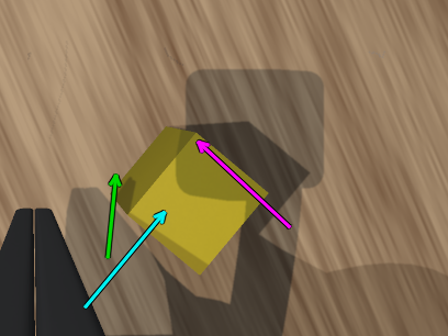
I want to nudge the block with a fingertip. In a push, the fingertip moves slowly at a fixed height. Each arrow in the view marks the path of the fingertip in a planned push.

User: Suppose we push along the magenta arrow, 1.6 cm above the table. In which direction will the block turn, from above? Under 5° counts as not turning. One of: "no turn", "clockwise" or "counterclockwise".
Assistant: counterclockwise
